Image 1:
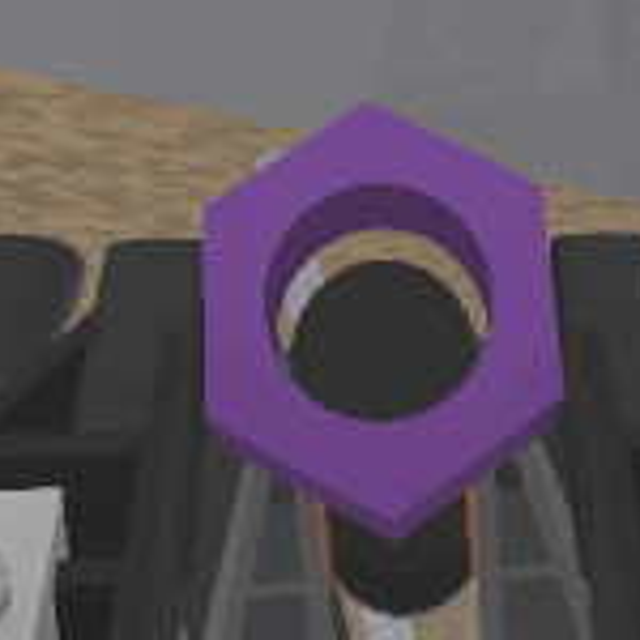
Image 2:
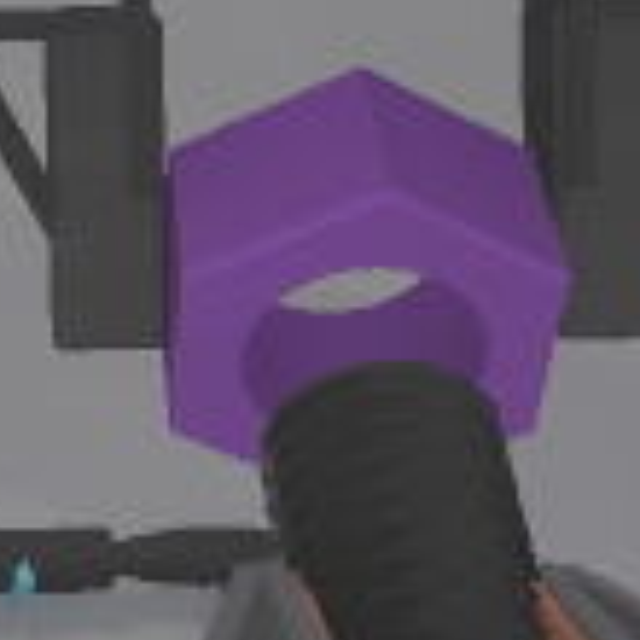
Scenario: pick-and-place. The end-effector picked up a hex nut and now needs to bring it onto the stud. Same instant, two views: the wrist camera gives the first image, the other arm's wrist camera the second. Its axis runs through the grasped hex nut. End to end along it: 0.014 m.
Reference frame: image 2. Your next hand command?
It's lined up and straight, so slide it straight on.
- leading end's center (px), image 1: (382, 337)
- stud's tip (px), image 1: (383, 353)
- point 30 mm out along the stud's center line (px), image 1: (374, 266)
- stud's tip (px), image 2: (378, 438)
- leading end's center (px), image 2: (364, 360)
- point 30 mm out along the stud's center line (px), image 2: (322, 149)
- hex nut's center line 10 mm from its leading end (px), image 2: (345, 261)
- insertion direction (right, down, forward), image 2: [0.00, 0.64, -0.77]
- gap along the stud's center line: 7.1 mm
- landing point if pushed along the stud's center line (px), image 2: (379, 437)
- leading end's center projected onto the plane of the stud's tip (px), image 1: (384, 354)
